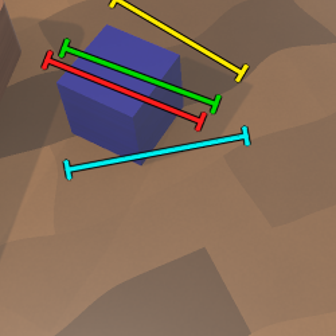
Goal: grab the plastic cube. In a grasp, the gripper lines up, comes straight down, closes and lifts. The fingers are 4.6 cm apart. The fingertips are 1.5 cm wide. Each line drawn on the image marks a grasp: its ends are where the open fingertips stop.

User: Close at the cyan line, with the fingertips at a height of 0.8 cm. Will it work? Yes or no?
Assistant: No
